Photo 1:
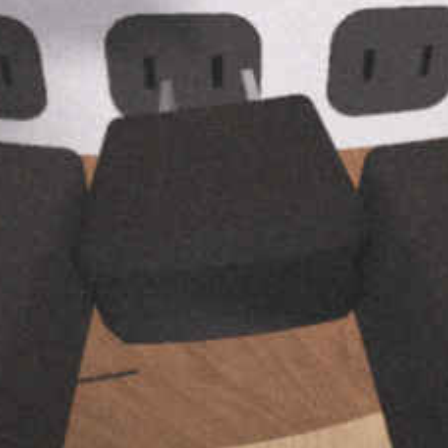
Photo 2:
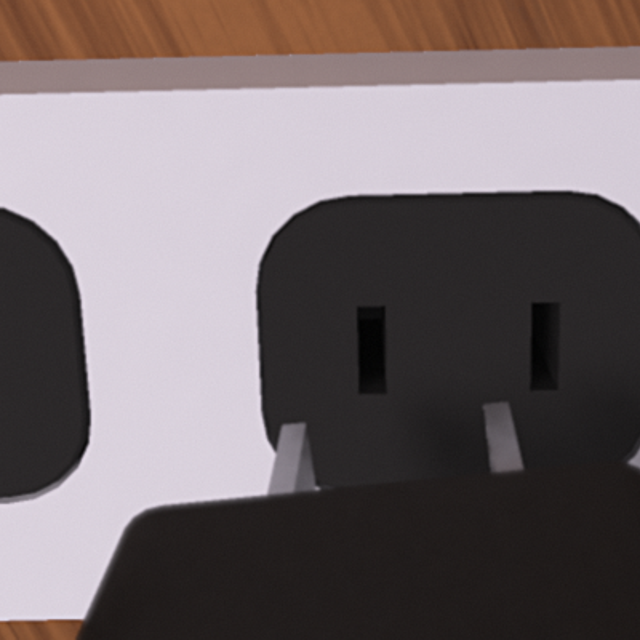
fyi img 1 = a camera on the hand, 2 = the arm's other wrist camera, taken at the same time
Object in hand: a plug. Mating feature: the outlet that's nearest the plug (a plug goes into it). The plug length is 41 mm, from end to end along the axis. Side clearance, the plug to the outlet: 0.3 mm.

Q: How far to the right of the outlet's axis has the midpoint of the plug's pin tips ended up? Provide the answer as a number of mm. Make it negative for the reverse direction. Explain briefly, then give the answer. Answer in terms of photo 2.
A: Tip at x=400, y=456, outlet at x=458, y=348
Gap along the axis ≈ 12.2 mm
Pushed straight in, it lands at x=393, y=380
Its miss has a component of 69.1 px to the left
Scale that way ≈ 13.58 px/mm
Offset = 69.1 / 13.58 = 5.1 mm
Final answer: -5.1

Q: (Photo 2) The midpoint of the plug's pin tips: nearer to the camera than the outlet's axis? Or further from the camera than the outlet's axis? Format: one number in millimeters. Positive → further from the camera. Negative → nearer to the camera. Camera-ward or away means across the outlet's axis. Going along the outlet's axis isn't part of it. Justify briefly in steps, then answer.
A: Photo 2: tip at x=400, y=456, outlet at x=458, y=348
Photo 1: tip at x=209, y=91, outlet at x=183, y=72
Let g be the gap along the axis, d the offset away from photo 2's camera, and s the offset to the right in photo 2
s ≈ -5.1 mm
In photo 2 it looks 5.8 mm out along the axis: 0.38 g + 0.92 d + 0.07 s = 5.8
In photo 1 it looks 2.7 mm out along the axis: 0.44 g - 0.86 d + 0.25 s = 2.7
Solving: g = 12.2 mm, d = 1.6 mm
Final answer: 1.6

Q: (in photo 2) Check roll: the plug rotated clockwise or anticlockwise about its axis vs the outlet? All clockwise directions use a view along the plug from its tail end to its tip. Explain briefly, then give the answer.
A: Across its tip, its midline runs from x=290, y=467 to x=512, y=445
Matched to the outlet, that would run from x=289, y=456 to x=512, y=456
So it's rolled about 6° anticlockwise
Final answer: anticlockwise

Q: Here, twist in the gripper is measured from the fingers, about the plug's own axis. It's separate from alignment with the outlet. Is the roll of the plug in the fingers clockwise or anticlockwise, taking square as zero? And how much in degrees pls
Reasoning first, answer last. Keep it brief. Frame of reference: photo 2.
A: Across its tip, its midline runs from x=290, y=467 to x=512, y=445
Square in the fingers, that would run from x=288, y=454 to x=512, y=458
So it's rolled about 7° anticlockwise
Final answer: anticlockwise, 7 degrees

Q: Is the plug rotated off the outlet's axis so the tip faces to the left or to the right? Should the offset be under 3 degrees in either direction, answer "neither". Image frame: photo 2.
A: neither

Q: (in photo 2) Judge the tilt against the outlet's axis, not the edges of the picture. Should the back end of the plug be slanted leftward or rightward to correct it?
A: It should be slanted rightward.

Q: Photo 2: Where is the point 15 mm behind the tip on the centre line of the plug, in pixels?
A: x=401, y=593

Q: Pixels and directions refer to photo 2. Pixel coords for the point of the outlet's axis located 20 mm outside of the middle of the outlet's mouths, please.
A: x=490, y=480

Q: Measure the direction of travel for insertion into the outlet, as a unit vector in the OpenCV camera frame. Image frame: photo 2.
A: [0.00, -0.25, 0.97]

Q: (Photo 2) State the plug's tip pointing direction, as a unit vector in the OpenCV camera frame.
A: [0.04, -0.25, 0.97]

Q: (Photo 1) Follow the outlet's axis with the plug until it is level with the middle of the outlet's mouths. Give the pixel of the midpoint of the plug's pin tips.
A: x=208, y=60
